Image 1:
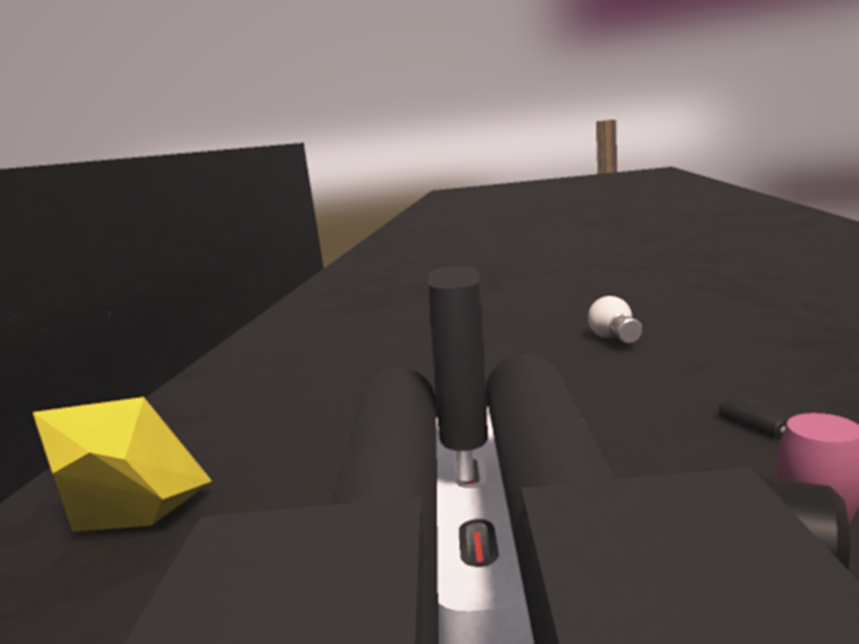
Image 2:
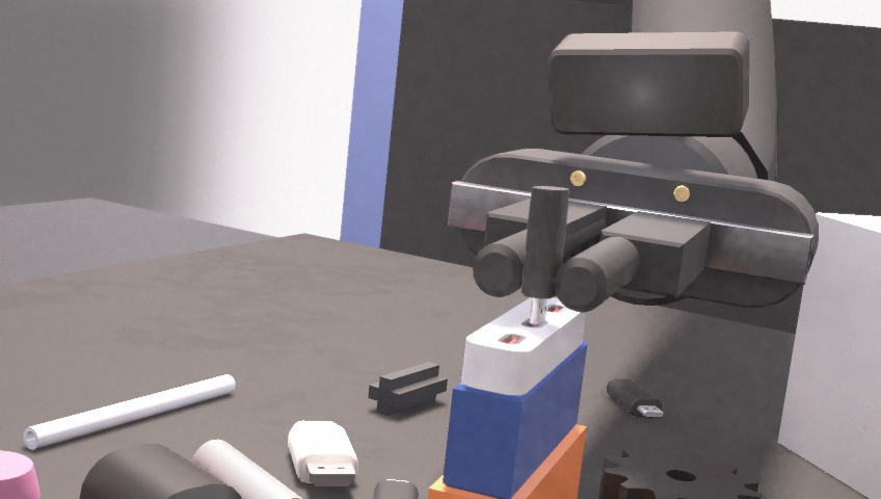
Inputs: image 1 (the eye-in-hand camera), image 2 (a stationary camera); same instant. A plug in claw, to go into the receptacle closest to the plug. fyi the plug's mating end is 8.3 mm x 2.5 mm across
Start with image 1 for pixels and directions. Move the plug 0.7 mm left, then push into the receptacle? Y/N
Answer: No. That move goes the wrong way. Swing the plug's back end 2.0° left and 2.6° away from the camera, pivoting on its tip. Move the plug 0.7 mm right. Then slide it straight in.
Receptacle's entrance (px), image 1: (469, 471)
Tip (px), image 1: (465, 468)
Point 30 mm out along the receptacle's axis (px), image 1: (452, 298)
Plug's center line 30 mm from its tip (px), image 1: (454, 298)
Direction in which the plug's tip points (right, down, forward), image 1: [0.07, 0.94, 0.33]
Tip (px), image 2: (537, 322)
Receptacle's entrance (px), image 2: (534, 323)
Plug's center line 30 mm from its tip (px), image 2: (549, 202)
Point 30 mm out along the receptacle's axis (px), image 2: (549, 204)
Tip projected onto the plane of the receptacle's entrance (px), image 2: (537, 323)
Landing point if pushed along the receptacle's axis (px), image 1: (465, 470)
